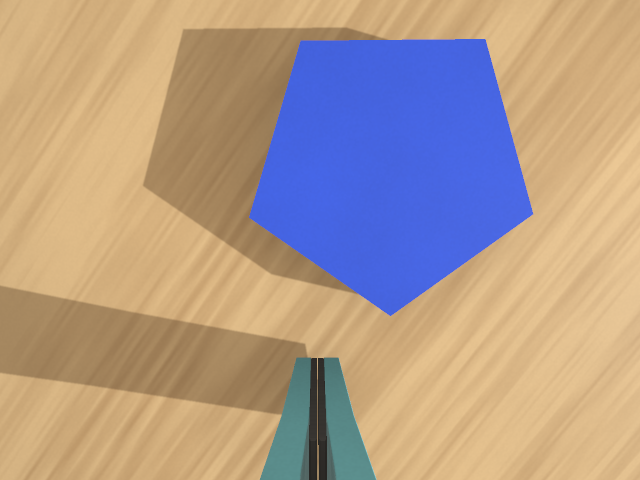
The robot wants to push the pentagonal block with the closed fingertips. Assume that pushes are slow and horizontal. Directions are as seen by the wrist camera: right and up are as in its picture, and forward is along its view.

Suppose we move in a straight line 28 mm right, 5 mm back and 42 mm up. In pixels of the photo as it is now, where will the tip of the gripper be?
[420, 245]

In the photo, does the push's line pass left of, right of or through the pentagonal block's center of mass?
Right of it

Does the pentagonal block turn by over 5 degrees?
Yes.
